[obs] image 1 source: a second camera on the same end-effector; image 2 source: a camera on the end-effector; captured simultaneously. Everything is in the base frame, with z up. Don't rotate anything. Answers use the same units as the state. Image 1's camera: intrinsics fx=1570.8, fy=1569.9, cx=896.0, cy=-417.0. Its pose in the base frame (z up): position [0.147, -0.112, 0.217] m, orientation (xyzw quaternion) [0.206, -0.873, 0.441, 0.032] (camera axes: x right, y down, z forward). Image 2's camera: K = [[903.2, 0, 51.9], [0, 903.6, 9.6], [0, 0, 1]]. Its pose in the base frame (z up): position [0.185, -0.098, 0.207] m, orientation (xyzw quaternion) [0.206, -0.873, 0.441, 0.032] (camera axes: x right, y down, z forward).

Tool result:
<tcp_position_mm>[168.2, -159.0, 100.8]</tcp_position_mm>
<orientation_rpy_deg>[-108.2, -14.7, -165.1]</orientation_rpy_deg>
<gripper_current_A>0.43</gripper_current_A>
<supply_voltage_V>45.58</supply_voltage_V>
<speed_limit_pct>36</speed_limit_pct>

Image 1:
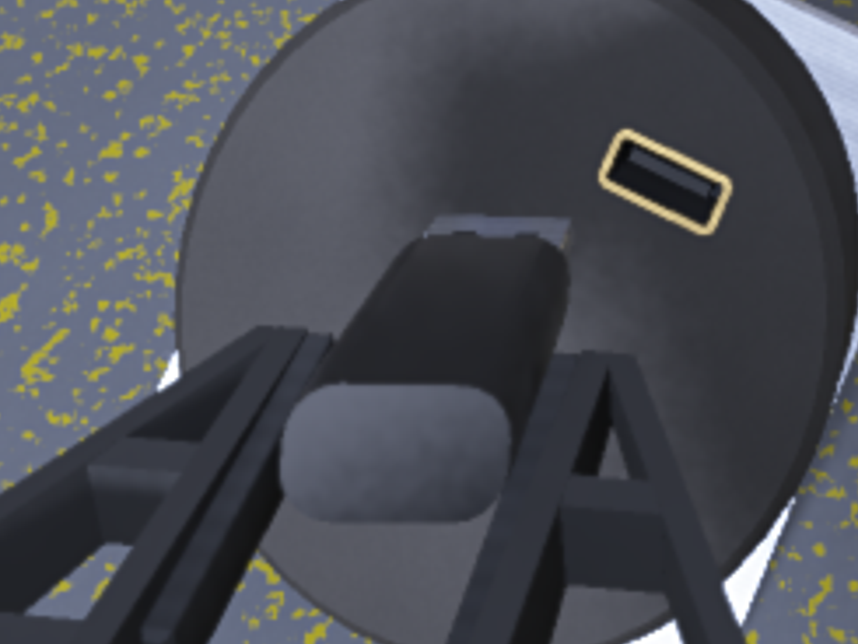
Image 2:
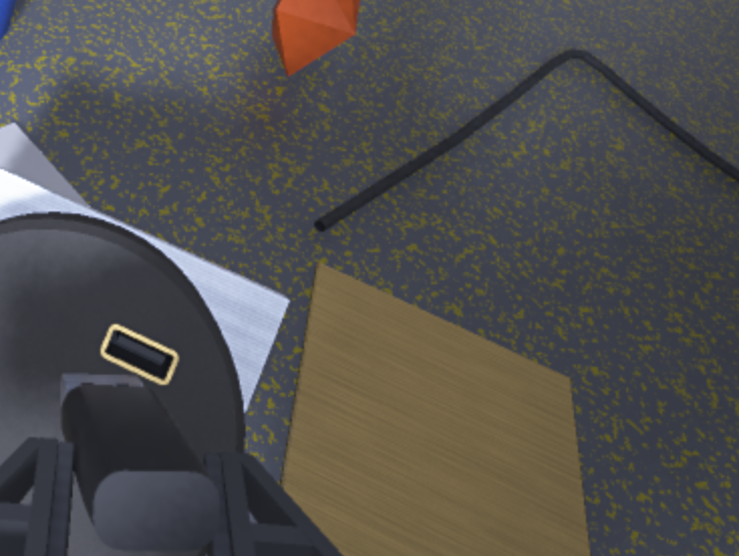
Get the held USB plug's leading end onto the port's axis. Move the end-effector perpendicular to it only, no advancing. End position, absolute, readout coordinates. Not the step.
[161.0, -159.5, 101.3]
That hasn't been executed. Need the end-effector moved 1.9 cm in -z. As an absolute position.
[168.2, -159.0, 81.8]
